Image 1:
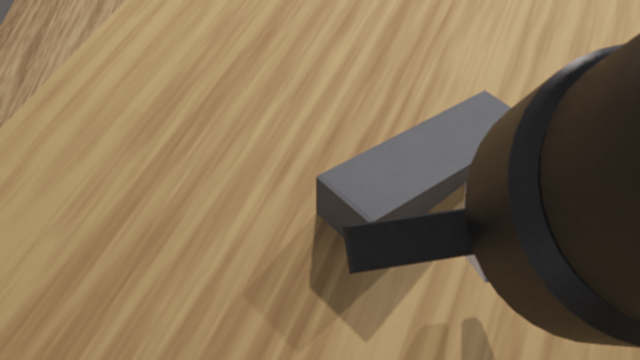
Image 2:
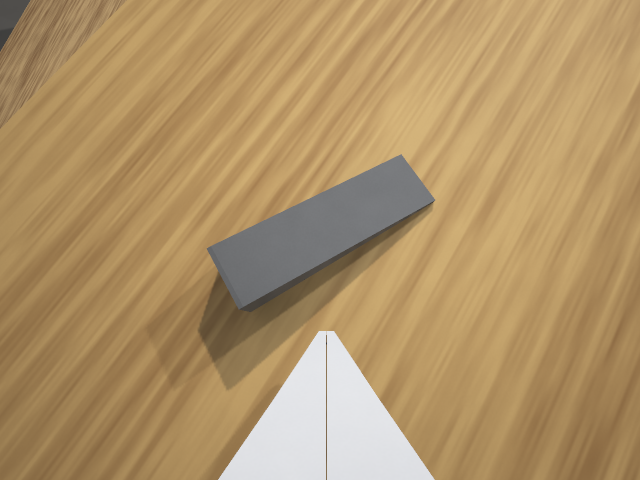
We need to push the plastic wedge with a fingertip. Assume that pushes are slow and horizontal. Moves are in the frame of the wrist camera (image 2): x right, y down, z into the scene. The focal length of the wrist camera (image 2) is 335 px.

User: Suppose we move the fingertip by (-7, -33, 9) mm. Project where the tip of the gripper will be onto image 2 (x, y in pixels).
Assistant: (310, 254)

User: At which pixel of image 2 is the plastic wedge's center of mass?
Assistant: (305, 239)

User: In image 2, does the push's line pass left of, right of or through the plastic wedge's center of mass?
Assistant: Through it

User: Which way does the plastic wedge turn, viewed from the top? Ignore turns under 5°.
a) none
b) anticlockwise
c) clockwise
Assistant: a
